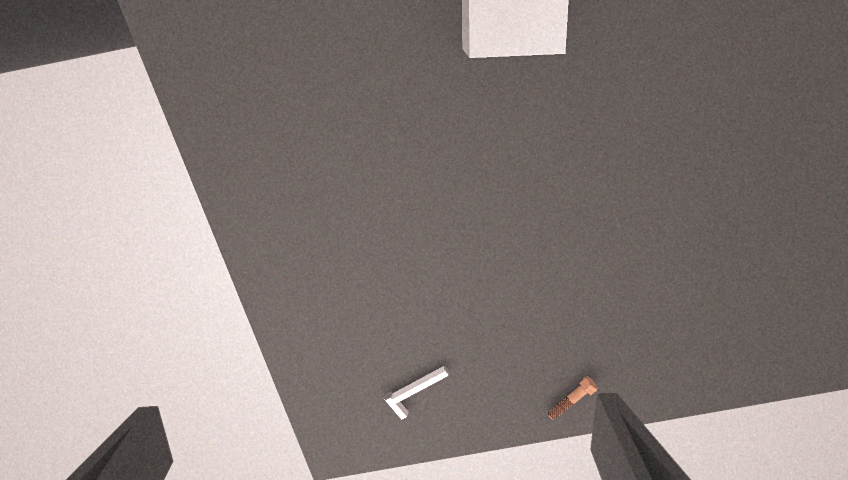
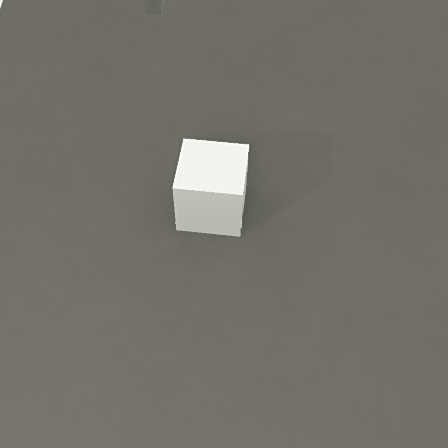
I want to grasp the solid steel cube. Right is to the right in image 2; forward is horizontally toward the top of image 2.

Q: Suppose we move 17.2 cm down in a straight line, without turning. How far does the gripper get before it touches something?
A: All the way
